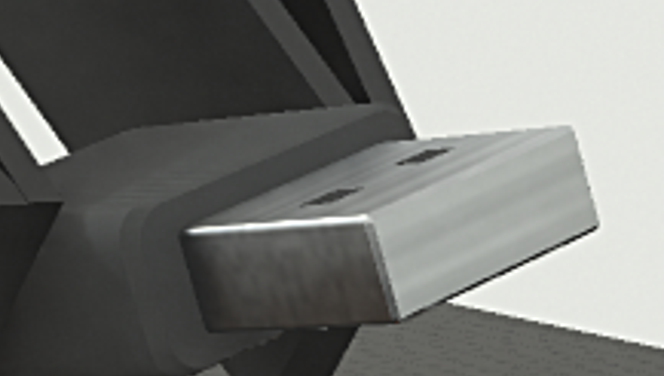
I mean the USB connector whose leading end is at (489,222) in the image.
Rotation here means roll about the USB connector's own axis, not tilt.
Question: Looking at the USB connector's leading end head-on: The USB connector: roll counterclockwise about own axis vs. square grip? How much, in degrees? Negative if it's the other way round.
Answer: 16

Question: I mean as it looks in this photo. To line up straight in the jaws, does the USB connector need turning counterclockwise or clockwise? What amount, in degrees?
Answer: 16° clockwise

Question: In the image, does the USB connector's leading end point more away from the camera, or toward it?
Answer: toward

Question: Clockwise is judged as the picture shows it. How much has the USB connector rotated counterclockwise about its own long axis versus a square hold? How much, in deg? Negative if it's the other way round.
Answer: 16

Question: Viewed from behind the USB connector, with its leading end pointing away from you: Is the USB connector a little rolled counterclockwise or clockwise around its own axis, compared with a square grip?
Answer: clockwise
